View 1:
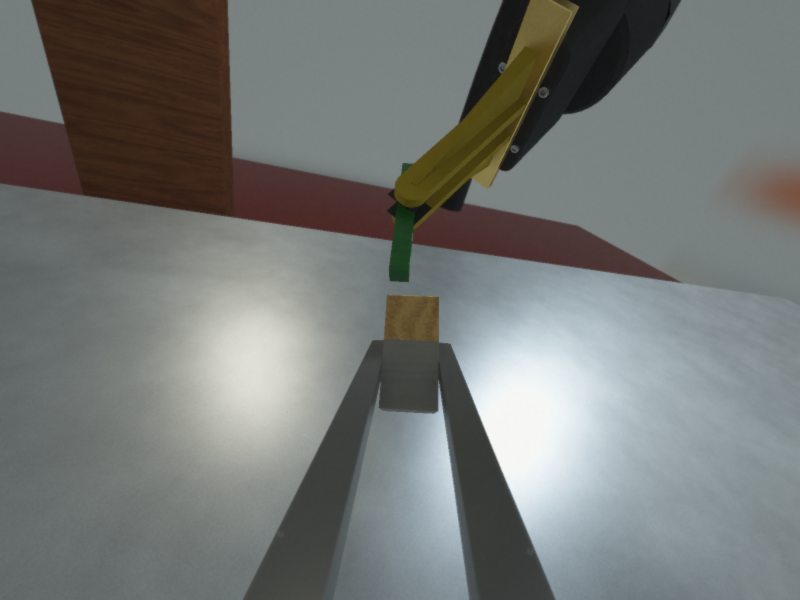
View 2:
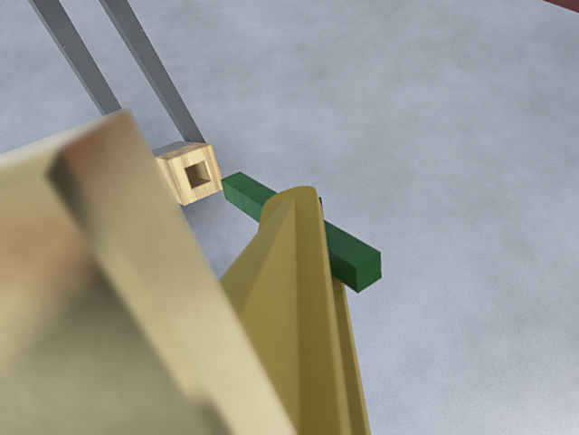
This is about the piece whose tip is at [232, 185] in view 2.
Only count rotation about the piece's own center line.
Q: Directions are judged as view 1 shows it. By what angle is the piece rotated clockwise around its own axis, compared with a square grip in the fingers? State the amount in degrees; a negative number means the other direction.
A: -6
